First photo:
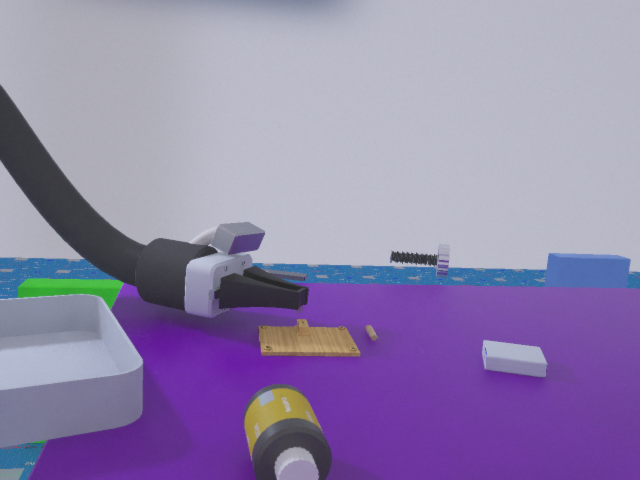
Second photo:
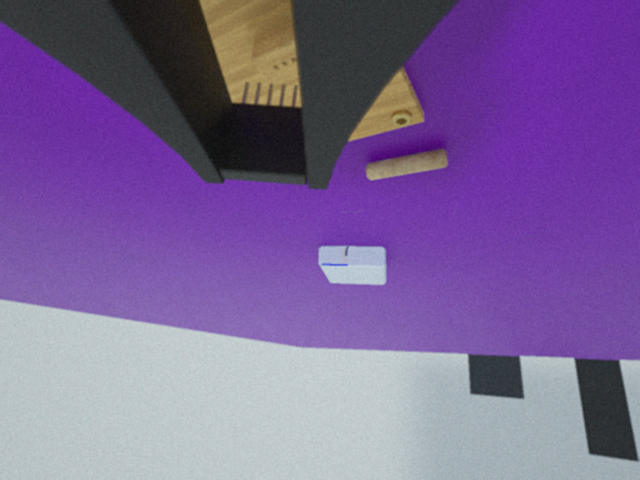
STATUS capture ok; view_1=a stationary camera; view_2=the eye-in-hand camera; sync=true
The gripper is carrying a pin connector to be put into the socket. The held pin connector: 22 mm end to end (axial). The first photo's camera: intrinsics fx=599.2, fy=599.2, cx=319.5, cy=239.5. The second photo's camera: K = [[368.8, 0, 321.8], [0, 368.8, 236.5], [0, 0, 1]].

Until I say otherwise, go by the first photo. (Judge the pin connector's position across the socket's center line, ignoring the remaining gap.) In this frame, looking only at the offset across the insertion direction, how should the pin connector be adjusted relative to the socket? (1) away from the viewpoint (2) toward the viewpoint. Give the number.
1
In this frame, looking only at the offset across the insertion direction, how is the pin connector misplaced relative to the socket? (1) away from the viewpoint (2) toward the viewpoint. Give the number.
2
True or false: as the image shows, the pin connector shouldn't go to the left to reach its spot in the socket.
True
